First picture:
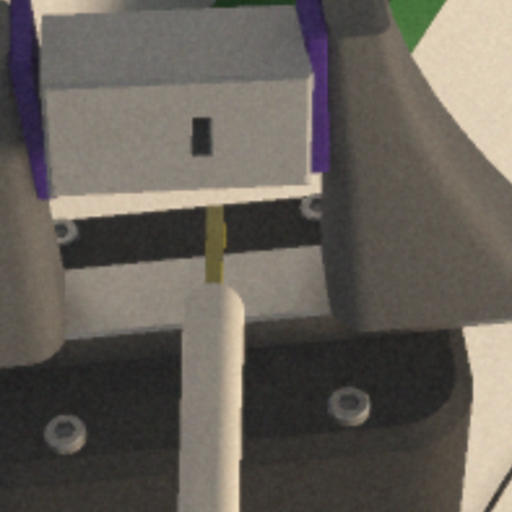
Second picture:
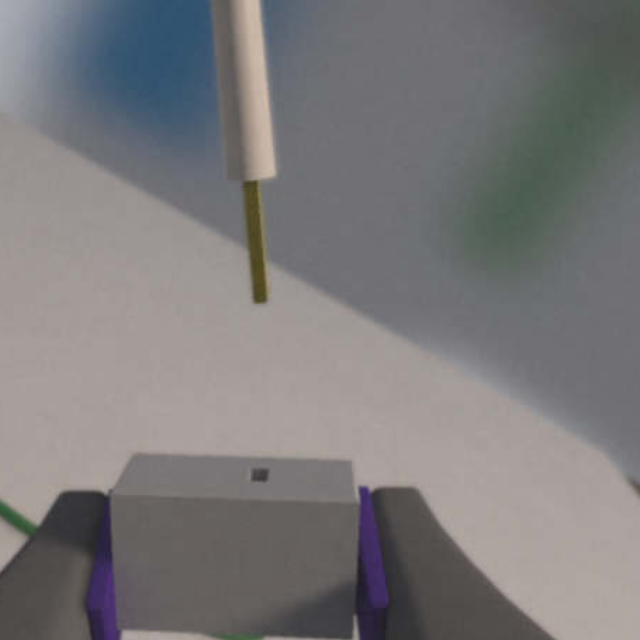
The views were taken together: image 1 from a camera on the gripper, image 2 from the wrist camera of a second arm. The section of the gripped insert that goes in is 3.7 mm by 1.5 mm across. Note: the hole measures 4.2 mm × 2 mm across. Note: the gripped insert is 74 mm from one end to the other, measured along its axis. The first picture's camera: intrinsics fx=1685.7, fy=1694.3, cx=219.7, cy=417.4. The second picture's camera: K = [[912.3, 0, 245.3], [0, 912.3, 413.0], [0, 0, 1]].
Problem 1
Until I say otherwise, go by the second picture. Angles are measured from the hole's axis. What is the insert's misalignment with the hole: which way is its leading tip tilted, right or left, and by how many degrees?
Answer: Right, 6 degrees

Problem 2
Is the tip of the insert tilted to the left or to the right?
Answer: The tip is tilted to the right.

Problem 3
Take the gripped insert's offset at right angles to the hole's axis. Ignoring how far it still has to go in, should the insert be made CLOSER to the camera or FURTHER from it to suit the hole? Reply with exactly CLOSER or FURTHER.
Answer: CLOSER

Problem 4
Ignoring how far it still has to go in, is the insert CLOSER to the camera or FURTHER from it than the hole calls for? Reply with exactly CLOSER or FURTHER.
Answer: FURTHER

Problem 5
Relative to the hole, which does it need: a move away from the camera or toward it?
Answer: toward

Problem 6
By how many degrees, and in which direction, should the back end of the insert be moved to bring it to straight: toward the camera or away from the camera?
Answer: 5°, away from the camera

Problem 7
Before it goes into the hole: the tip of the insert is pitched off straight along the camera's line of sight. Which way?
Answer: Away from the lens
